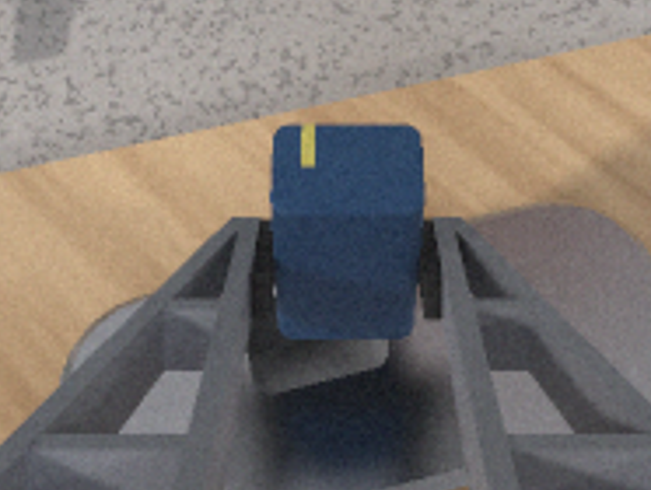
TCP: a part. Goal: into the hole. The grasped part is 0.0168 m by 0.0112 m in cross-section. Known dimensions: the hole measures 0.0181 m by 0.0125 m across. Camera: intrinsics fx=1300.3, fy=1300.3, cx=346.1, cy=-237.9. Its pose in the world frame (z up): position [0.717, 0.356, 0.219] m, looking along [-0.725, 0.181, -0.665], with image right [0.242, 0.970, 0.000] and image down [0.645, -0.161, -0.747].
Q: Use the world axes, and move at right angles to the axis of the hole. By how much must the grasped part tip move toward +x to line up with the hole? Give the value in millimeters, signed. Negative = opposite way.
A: -1.4

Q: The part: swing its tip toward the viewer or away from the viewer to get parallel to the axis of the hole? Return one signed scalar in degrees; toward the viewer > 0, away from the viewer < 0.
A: 0

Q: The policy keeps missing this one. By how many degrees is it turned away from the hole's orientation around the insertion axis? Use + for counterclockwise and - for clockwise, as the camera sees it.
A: -14°

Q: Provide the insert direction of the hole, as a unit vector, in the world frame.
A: [0.00, 0.00, -1.00]

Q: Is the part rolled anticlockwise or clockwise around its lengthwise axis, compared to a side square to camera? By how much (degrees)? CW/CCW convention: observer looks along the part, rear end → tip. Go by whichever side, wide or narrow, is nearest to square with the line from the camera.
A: 1 degree anticlockwise

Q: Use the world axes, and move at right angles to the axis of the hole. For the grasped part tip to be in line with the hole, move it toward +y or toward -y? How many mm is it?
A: 3.9 mm -y

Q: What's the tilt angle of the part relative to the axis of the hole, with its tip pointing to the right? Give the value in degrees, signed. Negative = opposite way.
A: 0

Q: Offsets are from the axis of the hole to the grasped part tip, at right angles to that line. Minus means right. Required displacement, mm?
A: 4.1 mm
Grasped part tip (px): [345, 295]
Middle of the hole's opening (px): [314, 333]
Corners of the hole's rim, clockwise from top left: [238, 304], [369, 272], [394, 363], [256, 398]
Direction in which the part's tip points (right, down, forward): [-0.01, 0.75, 0.66]
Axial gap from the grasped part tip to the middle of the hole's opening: 11.2 mm
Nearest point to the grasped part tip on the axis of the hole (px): [313, 292]
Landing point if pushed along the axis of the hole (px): [346, 336]
